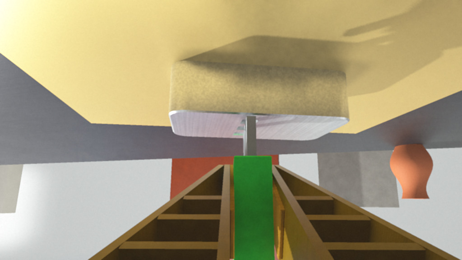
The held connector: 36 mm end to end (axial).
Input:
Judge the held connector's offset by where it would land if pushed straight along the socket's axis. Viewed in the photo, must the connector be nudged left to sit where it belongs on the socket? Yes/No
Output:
Yes
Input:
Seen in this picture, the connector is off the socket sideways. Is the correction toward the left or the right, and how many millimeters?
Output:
Toward the left, 1 mm
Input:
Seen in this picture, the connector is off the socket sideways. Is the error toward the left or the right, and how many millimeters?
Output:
Toward the right, 1 mm
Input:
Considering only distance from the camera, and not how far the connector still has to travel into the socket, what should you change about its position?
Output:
Move it farther from the camera
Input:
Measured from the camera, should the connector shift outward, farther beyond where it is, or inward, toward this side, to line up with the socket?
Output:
Outward
